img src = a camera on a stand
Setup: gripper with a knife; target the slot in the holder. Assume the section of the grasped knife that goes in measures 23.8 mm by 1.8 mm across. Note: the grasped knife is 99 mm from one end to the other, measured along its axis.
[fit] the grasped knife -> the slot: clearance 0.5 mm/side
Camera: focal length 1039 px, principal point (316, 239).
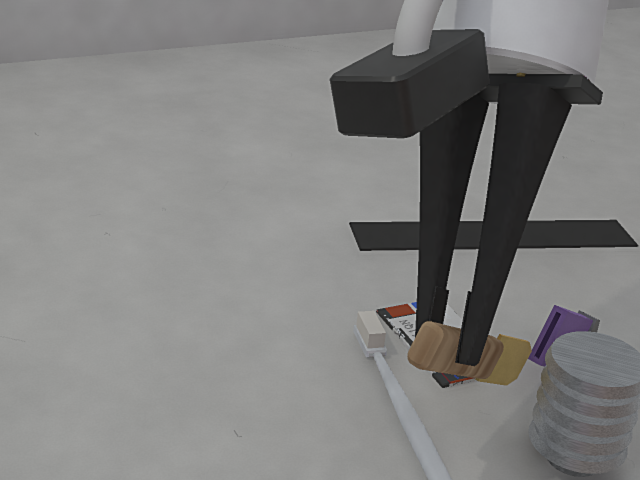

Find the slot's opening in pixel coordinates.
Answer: (547, 335)
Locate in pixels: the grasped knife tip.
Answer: (523, 364)
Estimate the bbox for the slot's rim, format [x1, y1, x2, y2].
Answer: [534, 311, 561, 358]
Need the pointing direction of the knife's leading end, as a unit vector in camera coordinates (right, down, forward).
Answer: [0.57, 0.18, 0.80]
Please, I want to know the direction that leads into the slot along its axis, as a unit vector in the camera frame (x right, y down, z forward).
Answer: [0.57, 0.19, 0.80]
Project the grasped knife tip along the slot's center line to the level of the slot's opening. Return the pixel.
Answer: (532, 366)
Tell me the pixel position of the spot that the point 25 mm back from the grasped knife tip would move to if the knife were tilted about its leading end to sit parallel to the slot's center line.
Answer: (501, 359)
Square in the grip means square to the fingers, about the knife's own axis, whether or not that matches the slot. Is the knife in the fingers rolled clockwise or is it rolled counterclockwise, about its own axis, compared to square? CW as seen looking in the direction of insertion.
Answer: Clockwise
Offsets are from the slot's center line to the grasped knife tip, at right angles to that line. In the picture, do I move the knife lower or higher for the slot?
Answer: Move it higher in the picture.
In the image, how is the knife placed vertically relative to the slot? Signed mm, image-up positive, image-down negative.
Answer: -17 mm
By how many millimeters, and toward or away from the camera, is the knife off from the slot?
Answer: 4 mm away from the camera.
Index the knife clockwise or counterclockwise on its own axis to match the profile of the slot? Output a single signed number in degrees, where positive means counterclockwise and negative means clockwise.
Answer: 2
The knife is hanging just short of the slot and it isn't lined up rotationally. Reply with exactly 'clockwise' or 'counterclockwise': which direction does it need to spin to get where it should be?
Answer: counterclockwise
